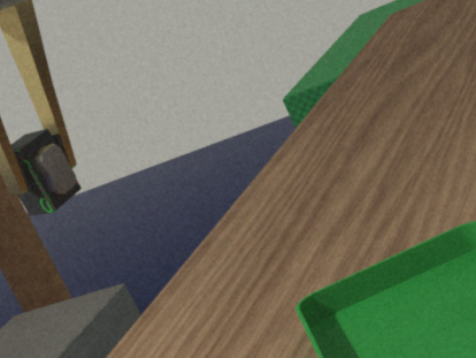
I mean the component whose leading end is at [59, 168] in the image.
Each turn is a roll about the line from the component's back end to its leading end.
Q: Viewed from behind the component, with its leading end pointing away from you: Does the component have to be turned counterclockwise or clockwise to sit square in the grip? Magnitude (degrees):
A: Counterclockwise, 10 degrees

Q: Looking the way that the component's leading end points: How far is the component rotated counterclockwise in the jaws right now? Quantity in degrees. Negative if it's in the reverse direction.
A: -10

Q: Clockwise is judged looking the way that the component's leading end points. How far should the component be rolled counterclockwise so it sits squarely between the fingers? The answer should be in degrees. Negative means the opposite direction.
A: 10
